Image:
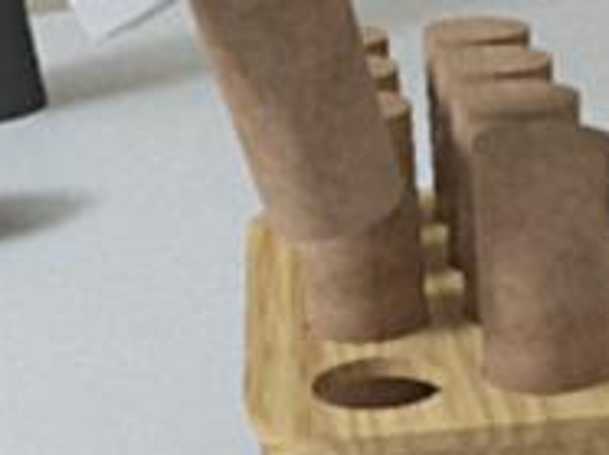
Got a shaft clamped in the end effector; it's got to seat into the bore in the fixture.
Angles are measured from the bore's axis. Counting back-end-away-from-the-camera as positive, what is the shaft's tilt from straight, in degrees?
-11 degrees
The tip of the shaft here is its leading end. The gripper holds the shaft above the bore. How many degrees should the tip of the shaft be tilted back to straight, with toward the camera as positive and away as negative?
+11°
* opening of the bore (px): (378, 382)
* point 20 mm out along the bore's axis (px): (364, 244)
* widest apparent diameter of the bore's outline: 136 px
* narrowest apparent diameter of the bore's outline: 54 px
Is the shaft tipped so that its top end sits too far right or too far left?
left
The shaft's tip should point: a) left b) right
a
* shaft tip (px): (335, 202)
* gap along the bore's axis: 25.3 mm
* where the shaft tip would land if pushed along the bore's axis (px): (355, 380)
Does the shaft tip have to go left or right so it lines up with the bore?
right
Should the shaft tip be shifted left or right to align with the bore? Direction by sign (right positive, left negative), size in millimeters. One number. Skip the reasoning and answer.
3.4
